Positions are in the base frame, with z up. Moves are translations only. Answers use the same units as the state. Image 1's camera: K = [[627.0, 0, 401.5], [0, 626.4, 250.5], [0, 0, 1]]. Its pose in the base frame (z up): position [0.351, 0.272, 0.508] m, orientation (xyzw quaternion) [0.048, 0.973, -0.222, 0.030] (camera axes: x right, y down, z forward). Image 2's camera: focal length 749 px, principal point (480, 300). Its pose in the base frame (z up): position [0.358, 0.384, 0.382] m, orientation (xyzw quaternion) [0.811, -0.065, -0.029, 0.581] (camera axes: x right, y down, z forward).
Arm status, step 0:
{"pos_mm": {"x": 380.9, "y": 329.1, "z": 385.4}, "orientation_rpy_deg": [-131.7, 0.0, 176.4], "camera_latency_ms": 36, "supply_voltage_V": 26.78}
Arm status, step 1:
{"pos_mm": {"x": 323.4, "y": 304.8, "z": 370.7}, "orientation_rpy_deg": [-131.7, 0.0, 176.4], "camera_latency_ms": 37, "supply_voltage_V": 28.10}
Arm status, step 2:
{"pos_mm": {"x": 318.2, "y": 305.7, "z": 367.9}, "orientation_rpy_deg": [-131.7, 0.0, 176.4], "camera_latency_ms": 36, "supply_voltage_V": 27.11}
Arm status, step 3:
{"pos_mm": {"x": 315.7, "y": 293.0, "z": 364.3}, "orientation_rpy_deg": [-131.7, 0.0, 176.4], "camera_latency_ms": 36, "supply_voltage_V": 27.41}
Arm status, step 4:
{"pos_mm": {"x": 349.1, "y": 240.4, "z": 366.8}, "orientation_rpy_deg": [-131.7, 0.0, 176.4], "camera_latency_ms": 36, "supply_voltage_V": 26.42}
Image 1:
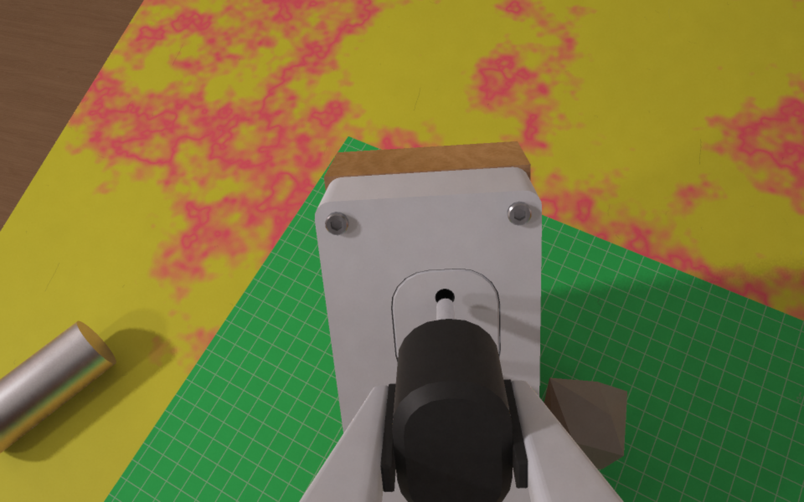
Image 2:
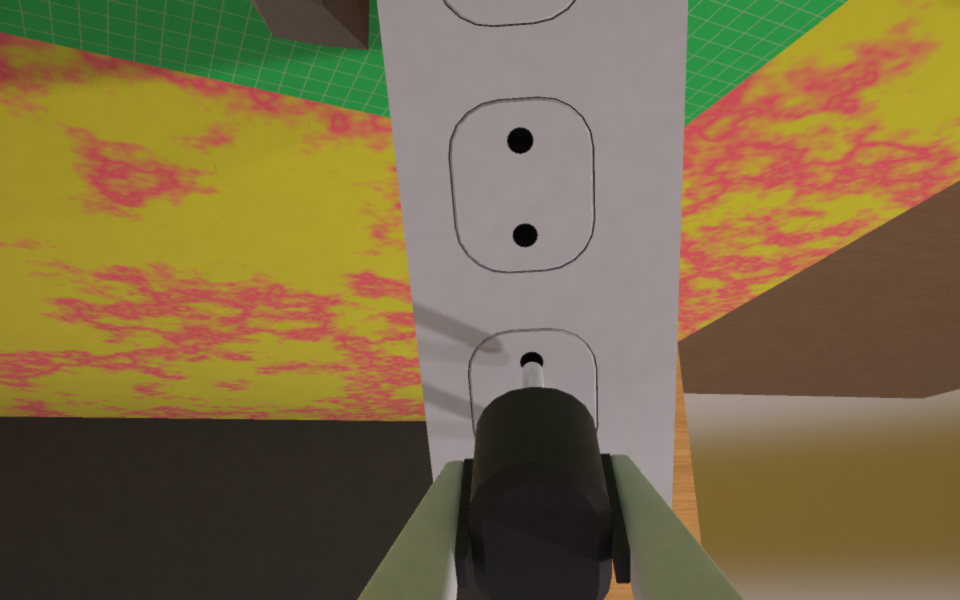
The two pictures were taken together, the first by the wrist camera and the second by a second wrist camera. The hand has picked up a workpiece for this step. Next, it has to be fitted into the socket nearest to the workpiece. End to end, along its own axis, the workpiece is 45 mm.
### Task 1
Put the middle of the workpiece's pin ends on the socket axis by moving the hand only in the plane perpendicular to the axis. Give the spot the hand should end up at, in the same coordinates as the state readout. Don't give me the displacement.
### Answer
{"x": 349.1, "y": 240.3, "z": 366.9}
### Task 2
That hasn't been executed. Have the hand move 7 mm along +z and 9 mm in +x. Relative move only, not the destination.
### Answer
{"x": 9.0, "y": 0.0, "z": 7.0}
